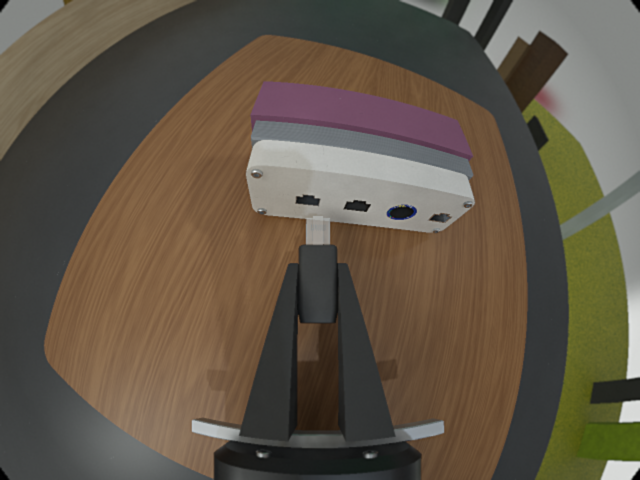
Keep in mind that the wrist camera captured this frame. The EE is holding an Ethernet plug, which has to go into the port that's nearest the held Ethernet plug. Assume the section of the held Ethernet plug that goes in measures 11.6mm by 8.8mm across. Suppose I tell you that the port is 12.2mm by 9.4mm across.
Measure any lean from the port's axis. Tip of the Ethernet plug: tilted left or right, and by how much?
Left by 2°

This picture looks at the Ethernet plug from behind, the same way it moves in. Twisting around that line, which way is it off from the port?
Counterclockwise.

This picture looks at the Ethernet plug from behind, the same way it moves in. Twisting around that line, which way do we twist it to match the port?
Clockwise.

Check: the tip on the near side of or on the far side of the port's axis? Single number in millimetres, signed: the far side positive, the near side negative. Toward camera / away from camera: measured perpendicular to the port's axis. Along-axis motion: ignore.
0.6
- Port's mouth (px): (307, 201)
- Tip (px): (318, 220)
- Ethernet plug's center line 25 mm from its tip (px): (317, 268)
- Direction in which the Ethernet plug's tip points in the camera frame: [0.00, -0.92, 0.38]
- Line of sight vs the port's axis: 58°
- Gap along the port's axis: 11.0 mm
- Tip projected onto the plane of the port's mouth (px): (319, 202)
